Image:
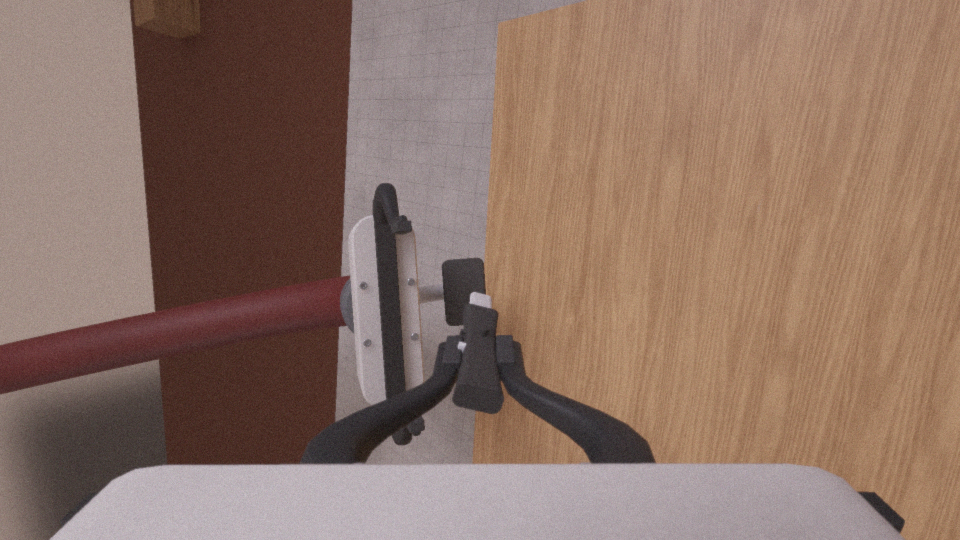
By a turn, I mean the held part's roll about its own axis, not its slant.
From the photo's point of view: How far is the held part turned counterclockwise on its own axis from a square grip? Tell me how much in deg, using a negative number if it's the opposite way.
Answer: -16
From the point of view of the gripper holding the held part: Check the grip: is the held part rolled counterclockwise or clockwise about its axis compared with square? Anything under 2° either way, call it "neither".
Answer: clockwise
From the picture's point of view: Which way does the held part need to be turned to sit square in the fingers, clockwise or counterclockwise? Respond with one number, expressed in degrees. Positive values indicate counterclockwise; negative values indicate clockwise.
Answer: +16
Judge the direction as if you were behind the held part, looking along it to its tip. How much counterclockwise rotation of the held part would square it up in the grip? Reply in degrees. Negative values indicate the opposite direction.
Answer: +16
